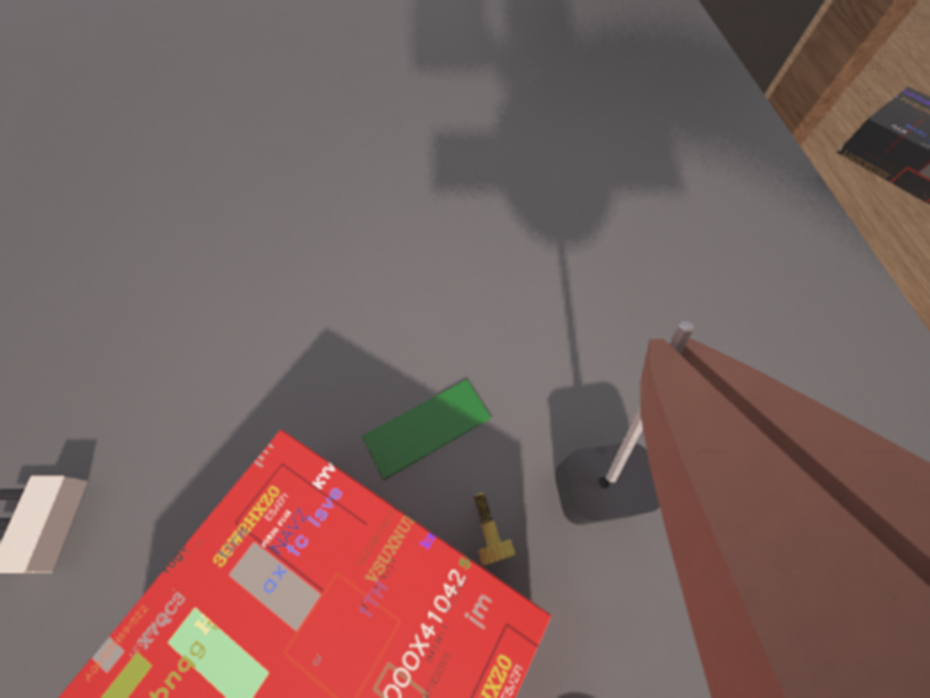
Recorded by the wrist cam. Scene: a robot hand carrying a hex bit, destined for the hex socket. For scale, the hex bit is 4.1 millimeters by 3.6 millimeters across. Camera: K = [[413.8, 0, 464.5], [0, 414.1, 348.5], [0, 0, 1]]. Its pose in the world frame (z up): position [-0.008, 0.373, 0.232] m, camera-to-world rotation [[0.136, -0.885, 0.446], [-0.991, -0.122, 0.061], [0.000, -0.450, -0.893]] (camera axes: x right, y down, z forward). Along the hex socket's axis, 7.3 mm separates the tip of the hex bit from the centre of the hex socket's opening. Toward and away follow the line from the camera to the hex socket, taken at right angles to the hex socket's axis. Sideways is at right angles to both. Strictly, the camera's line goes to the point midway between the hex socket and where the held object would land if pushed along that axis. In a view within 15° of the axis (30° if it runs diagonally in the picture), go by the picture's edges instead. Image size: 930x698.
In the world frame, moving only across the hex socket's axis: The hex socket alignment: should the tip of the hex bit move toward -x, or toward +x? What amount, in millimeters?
0 mm
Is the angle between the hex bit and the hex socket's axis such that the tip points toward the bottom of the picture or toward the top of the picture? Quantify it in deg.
down, 16°
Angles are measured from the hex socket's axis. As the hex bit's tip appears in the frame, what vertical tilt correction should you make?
Tip tilted up
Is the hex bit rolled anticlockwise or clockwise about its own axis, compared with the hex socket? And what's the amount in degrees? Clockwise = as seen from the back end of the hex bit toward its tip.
Can't tell exactly from this view: probably between 22° clockwise and 14° anticlockwise. I'd look again from closer, or from another side.
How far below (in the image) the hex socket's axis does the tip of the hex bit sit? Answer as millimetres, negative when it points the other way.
0
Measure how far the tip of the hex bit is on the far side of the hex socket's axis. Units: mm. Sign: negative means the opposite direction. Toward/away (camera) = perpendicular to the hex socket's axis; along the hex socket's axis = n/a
+1
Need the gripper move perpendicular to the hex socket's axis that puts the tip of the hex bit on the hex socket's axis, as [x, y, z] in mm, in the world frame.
[-0.4, 0.4, 0.0]
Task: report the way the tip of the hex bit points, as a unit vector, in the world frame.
[-0.30, -0.06, -0.95]
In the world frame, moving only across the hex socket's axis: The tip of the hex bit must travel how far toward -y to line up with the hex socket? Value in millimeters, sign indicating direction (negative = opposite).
0
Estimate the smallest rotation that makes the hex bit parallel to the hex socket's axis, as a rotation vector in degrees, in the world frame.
[3, -17, 0]
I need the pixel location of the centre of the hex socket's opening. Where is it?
(604, 481)
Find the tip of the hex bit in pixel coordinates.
(611, 478)
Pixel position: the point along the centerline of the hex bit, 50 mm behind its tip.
(650, 399)
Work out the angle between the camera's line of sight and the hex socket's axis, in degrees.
20°
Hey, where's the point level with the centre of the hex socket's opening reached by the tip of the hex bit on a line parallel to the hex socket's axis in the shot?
(605, 481)
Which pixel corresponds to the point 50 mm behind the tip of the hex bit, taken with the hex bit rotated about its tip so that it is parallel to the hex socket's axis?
(667, 447)
